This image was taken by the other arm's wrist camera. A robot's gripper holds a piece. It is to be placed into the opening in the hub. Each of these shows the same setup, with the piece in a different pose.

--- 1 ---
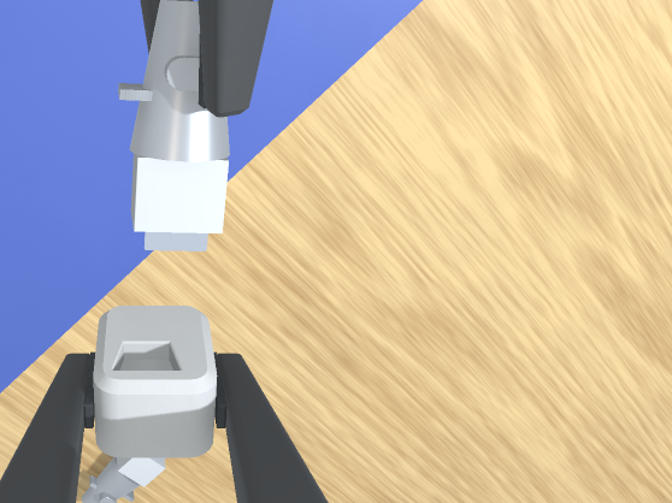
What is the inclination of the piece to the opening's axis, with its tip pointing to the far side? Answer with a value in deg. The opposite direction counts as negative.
-8
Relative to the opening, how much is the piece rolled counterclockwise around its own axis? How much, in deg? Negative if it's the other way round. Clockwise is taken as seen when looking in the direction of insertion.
4
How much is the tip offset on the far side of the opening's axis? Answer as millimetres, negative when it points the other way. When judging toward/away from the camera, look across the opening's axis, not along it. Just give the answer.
1.8
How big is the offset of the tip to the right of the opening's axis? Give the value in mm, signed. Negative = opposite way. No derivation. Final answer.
5.9
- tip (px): (173, 244)
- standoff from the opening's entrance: 29.9 mm

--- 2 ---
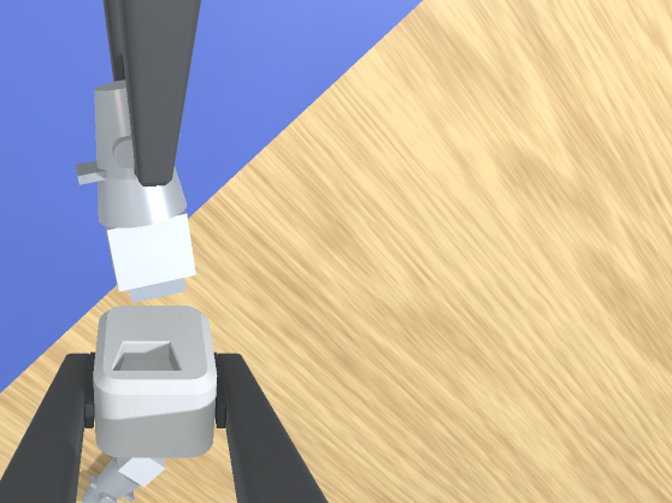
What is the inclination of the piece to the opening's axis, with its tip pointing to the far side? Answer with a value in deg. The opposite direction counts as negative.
-4
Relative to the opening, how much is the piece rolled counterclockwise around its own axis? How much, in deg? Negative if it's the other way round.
9
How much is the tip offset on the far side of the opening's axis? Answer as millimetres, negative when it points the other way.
12.2
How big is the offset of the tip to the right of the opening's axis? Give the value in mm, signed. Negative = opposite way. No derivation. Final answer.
2.3
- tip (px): (156, 289)
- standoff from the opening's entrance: 10.7 mm

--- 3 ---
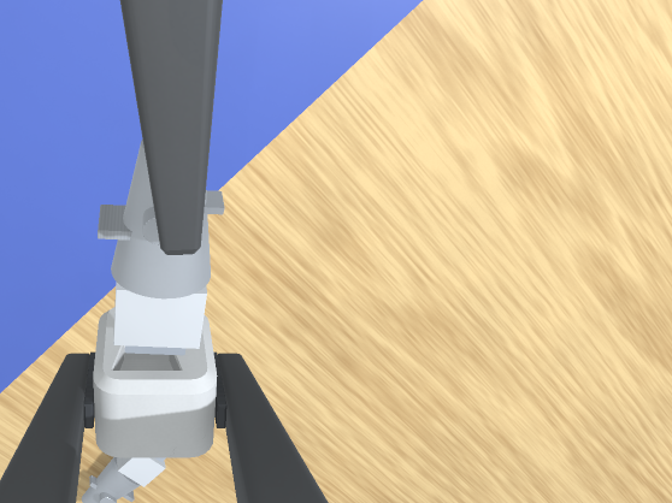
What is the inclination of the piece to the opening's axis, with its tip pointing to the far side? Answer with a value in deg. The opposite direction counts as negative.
8
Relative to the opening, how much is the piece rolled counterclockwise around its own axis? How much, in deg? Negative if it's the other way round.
0
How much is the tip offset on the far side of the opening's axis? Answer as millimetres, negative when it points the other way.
-2.7
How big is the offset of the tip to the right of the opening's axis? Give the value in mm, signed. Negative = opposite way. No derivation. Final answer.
1.9
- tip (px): (154, 341)
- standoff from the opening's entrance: 6.3 mm
